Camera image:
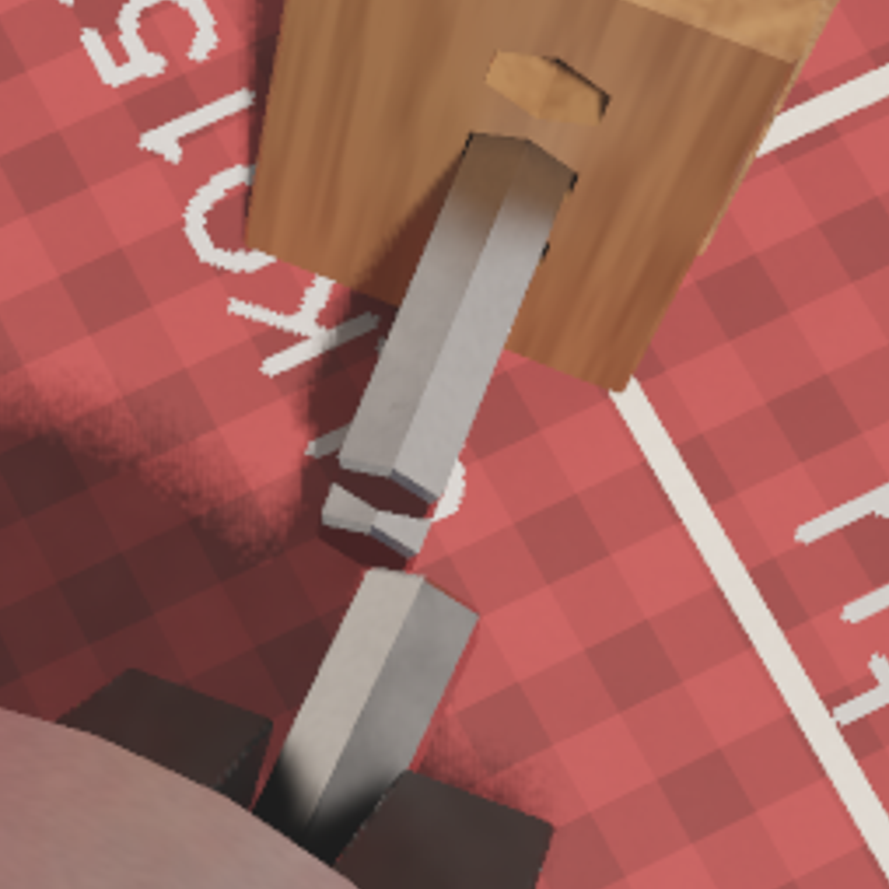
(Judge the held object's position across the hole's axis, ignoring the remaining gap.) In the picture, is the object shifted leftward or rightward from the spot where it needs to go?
It's shifted rightward.
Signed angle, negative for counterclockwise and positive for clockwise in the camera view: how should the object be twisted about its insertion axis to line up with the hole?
8.3°
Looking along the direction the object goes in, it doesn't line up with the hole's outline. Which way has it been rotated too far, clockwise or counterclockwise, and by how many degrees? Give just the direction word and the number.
counterclockwise 8.3
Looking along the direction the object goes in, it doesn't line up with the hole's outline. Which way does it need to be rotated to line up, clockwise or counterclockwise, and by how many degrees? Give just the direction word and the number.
clockwise 8.3
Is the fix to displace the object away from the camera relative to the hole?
Yes
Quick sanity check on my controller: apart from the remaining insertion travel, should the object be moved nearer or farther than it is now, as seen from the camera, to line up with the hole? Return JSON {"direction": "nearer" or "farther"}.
{"direction": "farther"}
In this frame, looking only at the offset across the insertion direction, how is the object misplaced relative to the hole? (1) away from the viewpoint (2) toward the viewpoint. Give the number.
2
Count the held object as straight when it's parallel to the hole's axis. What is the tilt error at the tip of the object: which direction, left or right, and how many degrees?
Right, 3.1°
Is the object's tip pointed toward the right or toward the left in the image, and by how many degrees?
Toward the right, 3.1°
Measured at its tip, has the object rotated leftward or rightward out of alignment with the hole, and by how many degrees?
Rightward, 3.1°
